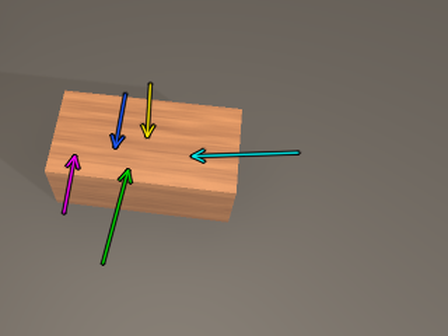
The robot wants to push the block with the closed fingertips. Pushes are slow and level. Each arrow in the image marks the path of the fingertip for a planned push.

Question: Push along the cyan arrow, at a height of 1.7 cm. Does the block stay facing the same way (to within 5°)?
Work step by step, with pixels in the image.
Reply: The push goes from (298, 152) to (192, 156).
In the image, it goes mostly left.
The center of mass is at (147, 156).
The push's line passes through the center of mass.
Pushing left, through the center of mass, slides it with almost no turn.
Answer: Yes.
